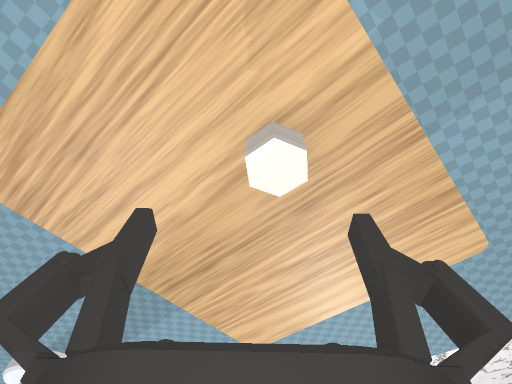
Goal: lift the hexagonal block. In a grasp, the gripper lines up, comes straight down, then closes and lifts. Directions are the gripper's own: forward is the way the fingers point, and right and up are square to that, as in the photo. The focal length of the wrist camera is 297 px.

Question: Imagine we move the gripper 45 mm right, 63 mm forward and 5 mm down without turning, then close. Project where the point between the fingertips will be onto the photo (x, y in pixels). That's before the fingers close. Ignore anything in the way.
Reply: (328, 161)

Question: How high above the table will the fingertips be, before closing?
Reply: 13 mm

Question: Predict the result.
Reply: A finger hits the hexagonal block on the way in.
